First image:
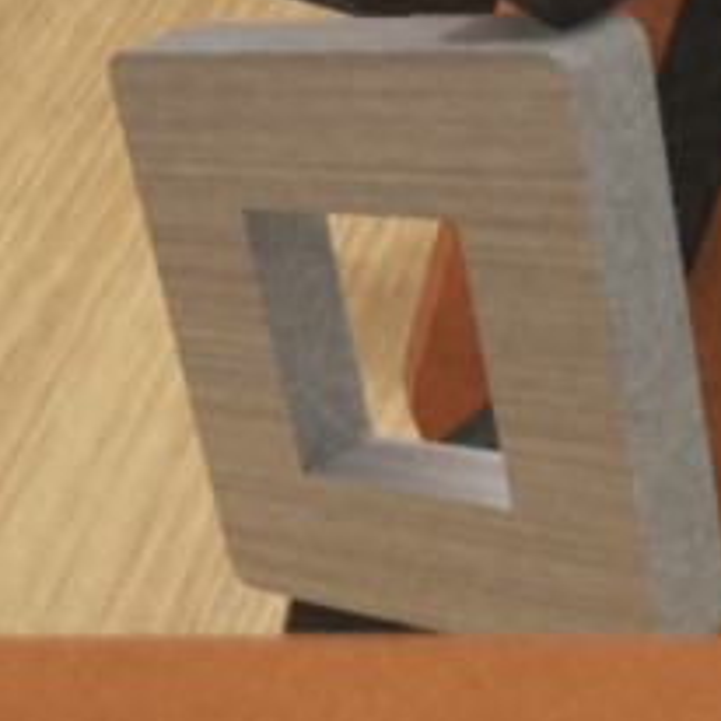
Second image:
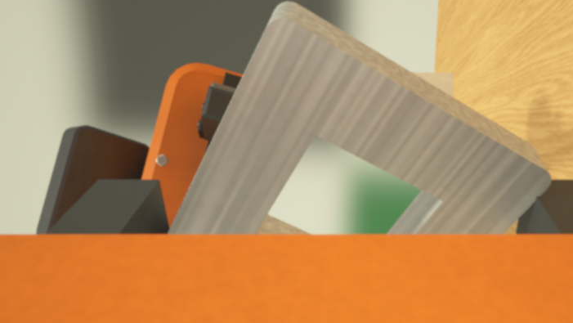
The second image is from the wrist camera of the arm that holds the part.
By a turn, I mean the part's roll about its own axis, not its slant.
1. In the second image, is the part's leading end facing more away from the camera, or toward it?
Away

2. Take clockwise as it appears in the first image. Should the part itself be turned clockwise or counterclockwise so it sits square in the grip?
Clockwise

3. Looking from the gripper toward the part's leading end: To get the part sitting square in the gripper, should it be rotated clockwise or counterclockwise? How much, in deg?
31 deg counterclockwise

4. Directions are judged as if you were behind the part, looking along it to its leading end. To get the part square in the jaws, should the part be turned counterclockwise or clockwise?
Counterclockwise
